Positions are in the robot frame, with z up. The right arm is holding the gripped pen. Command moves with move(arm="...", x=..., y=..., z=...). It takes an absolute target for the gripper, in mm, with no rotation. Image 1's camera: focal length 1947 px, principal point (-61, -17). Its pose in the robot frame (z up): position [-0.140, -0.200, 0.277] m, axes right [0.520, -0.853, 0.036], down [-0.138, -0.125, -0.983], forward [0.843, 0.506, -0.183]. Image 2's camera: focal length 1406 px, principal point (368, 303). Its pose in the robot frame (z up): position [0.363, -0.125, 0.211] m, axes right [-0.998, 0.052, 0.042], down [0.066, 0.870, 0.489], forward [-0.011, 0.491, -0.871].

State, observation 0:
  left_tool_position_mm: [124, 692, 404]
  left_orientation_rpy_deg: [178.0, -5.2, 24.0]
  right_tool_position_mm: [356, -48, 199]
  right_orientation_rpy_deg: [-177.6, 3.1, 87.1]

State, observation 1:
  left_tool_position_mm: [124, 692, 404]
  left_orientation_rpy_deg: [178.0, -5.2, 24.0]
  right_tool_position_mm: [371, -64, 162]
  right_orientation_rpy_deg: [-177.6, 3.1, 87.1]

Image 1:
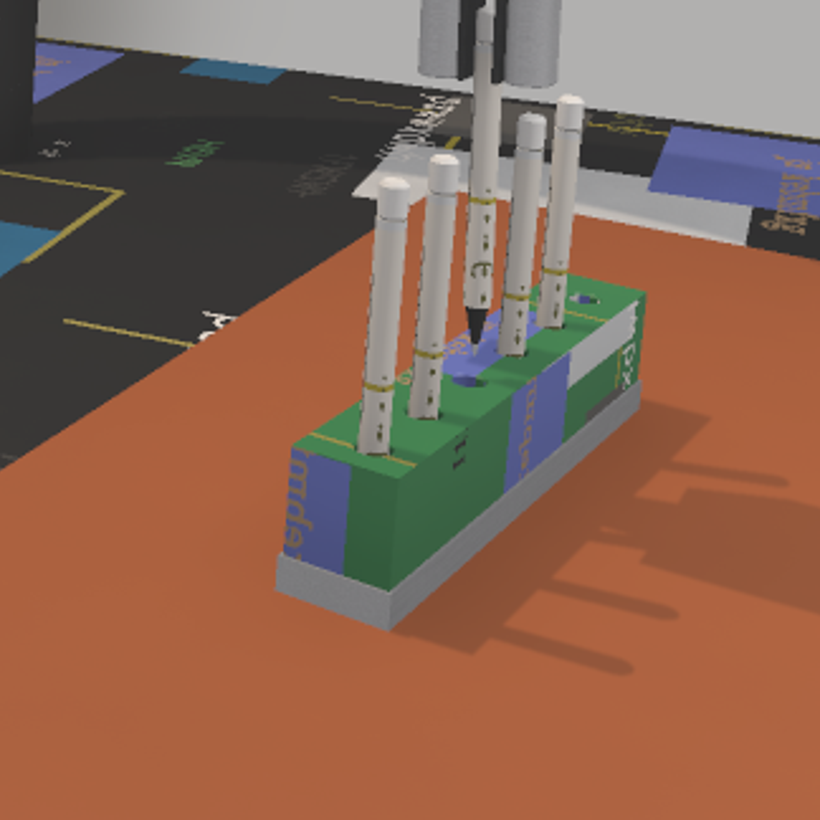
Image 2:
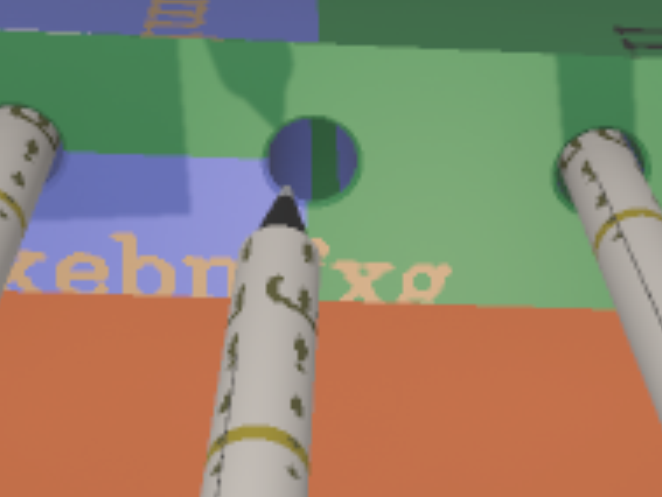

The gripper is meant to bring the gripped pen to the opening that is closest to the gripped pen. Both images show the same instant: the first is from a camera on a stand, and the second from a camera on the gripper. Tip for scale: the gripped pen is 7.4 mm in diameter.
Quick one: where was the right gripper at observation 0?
[356, -48, 199]

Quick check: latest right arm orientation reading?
[-177.6, 3.1, 87.1]

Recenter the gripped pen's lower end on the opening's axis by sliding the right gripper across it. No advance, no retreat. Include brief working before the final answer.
Now at [371, -64, 162]
Move by [-3, 0, 0]
x: 371 - 3 = 368
y: -64 + 0 = -64
z: 162 + 0 = 162
=> move(arm="right", x=368, y=-64, z=162)
